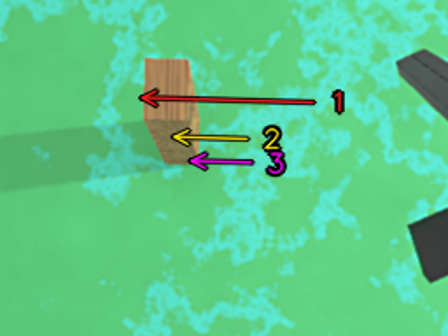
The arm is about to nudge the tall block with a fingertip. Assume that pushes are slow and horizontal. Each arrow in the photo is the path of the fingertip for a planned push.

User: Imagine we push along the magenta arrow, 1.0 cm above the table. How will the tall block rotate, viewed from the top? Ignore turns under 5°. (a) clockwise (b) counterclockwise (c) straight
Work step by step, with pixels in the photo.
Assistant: The push goes from (251, 162) to (191, 160).
In the photo, it goes mostly left.
The center of mass is at (175, 118). Projected to the push's height, it's at (181, 137).
The push's line passes below the center of mass.
Pushing left, below the center of mass, turns it clockwise.
Answer: a
